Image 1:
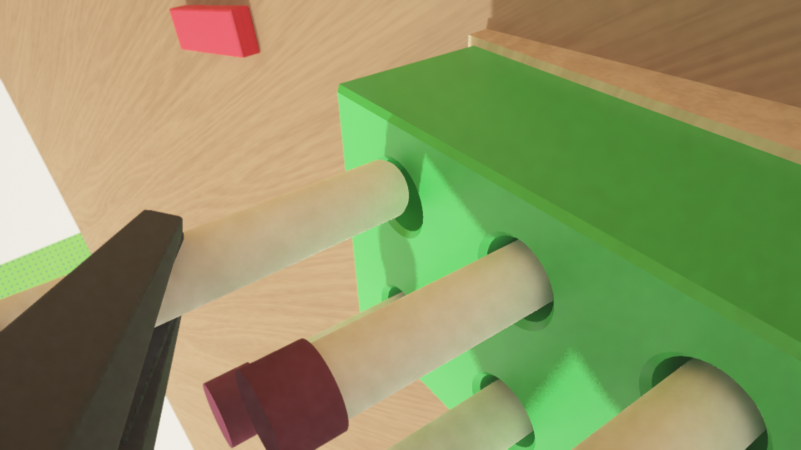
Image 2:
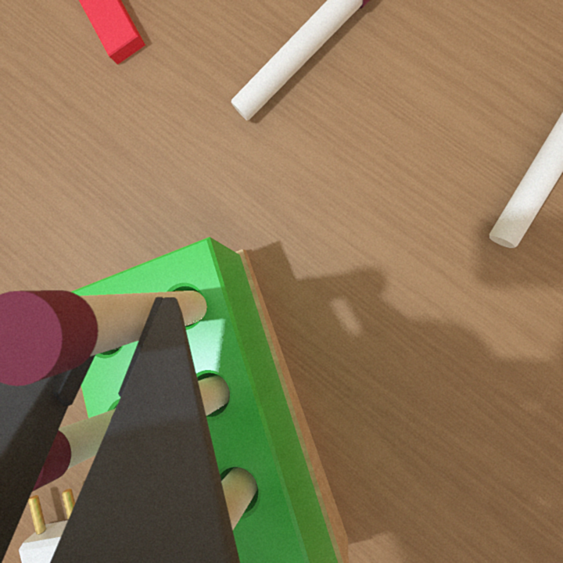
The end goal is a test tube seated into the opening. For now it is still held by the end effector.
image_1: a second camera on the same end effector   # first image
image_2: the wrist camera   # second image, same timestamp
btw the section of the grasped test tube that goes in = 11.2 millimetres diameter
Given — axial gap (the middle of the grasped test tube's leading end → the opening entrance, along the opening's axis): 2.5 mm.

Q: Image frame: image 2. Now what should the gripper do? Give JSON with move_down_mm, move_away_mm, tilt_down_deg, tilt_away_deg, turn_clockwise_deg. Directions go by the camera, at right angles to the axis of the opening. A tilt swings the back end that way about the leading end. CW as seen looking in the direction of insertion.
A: {"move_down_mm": 0.2, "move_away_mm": 4.5, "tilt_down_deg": -5, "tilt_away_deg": 7, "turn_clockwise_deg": 0}
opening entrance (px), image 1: (396, 197)
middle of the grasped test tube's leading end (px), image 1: (390, 187)
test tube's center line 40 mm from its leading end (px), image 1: (188, 270)
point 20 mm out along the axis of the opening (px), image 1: (305, 234)
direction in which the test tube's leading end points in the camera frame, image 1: [0.73, -0.34, 0.59]
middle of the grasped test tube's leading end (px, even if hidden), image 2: (191, 306)
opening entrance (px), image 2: (183, 306)
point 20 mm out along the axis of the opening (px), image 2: (153, 303)
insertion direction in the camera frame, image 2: [0.20, 0.11, 0.97]
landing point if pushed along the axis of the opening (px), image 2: (194, 307)
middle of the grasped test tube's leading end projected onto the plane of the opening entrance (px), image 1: (401, 182)
